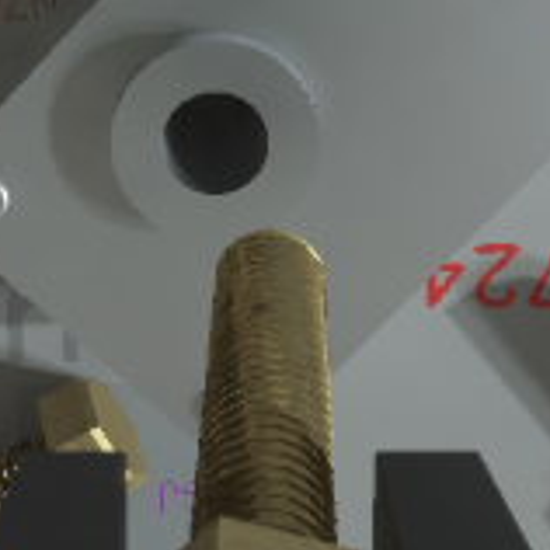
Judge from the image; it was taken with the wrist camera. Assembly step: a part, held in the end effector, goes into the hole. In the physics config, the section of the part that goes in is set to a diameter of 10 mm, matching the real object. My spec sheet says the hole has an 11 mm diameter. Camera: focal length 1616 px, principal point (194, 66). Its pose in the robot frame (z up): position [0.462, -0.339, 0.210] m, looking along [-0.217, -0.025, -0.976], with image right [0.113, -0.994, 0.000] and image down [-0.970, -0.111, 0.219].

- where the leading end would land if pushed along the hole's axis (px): (260, 202)
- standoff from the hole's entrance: 22.0 mm
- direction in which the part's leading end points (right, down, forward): [0.06, -0.30, 0.95]
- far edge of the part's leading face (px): (274, 324)
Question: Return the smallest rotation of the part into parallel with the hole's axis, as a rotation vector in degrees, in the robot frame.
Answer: [3, 5, 0]
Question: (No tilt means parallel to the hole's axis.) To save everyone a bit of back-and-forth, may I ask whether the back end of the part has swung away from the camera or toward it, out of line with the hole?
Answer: Away
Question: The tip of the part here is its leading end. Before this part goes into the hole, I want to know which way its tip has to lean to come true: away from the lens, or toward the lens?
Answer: Away from the lens
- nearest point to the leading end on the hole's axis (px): (218, 209)
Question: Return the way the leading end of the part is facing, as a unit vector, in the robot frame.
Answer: [0.09, -0.05, -0.99]
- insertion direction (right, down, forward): [0.00, -0.22, 0.98]
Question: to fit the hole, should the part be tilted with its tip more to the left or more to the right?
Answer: left
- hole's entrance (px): (215, 143)
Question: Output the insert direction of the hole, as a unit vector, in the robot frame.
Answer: [0.00, 0.00, -1.00]
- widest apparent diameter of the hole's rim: 107 px
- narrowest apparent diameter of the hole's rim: 103 px
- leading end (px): (270, 276)
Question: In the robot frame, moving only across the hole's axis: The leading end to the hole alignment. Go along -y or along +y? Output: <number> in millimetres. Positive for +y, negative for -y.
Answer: +5.4
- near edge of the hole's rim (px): (210, 91)
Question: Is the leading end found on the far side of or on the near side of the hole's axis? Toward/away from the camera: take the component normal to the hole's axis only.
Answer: far side
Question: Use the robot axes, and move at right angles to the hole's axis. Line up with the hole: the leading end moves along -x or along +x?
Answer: +x
